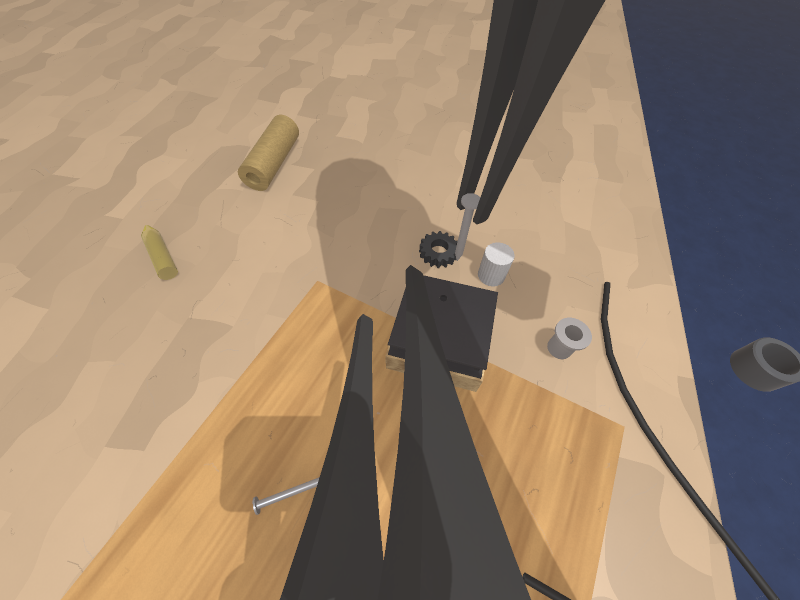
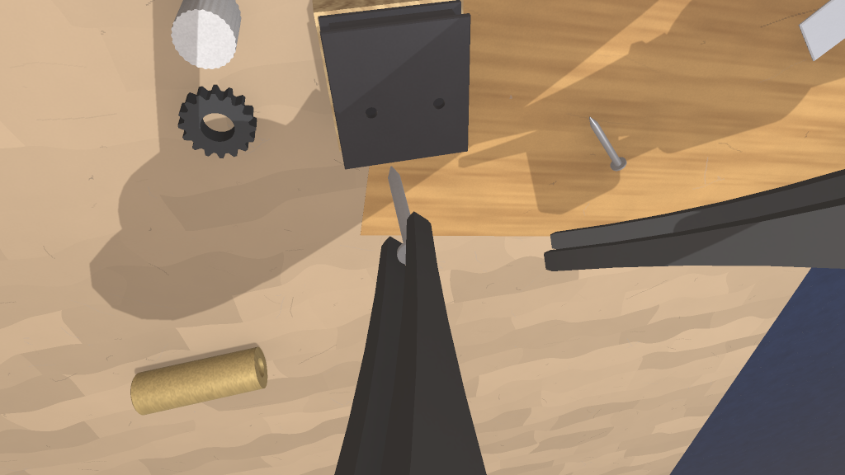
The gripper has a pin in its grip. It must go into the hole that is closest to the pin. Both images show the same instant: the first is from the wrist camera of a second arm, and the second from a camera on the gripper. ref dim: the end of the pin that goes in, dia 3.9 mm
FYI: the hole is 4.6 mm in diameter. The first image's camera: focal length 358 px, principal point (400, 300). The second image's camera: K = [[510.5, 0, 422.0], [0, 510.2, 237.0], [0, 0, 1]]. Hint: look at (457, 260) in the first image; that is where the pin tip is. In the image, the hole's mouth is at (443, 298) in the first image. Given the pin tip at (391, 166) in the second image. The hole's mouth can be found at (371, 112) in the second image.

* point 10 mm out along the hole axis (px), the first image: (445, 288)
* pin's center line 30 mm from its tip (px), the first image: (467, 217)
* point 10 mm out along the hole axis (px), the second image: (374, 126)
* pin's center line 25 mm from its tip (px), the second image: (404, 217)
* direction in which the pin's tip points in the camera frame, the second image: [-0.19, -0.67, 0.72]
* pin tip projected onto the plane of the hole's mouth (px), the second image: (375, 105)
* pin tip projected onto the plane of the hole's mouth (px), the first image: (447, 301)
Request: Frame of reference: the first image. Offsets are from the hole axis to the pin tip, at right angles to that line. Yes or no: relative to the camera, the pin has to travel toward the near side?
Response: No
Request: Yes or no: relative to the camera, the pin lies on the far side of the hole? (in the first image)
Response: No
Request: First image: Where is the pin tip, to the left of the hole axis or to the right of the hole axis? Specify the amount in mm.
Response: right, 3 mm
